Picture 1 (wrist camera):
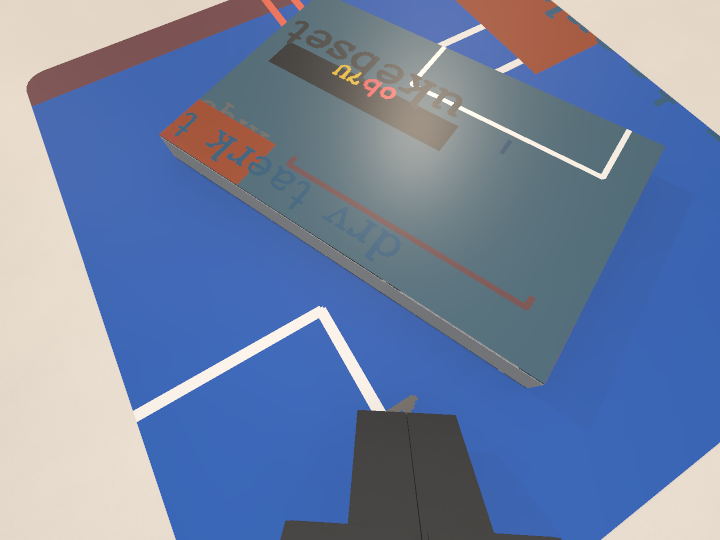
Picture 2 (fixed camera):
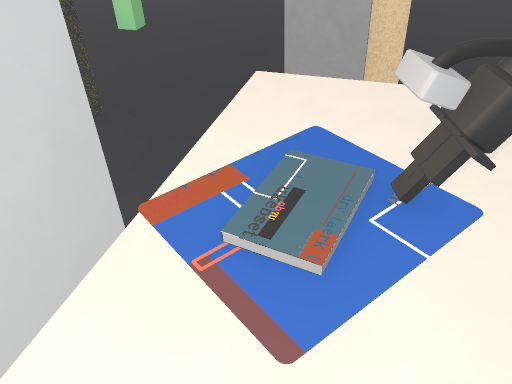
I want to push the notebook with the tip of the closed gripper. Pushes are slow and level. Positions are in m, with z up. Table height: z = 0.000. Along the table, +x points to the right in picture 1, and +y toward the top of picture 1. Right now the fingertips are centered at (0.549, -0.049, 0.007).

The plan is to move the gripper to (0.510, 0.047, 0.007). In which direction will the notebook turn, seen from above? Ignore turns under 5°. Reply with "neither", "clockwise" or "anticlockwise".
clockwise

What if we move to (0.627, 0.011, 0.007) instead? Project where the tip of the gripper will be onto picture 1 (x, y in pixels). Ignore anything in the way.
(634, 227)
